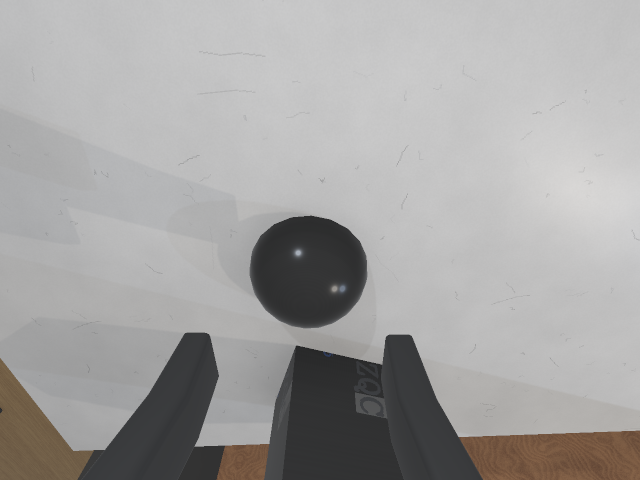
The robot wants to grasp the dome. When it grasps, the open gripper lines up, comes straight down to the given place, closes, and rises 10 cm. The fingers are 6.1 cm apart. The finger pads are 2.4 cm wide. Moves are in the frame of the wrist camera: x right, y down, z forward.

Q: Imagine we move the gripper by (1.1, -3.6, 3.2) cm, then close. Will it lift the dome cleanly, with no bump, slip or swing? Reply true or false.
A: false
